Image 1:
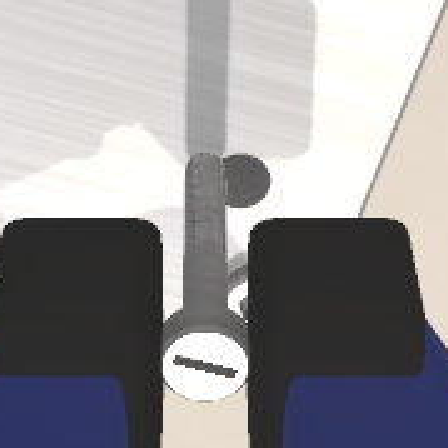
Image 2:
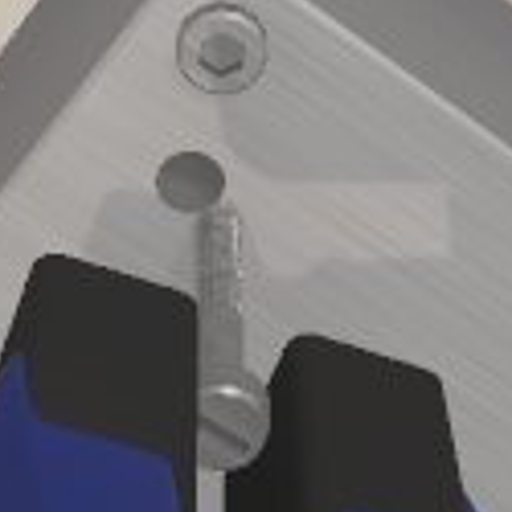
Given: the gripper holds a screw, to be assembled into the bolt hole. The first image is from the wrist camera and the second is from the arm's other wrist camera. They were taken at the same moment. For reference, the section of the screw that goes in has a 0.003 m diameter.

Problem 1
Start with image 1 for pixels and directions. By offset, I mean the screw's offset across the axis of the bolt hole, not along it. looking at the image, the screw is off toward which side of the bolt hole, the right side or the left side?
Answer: the left side
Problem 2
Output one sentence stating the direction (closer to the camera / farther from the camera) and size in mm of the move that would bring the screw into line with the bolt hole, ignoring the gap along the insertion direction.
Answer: Move it 2 mm farther from the camera.
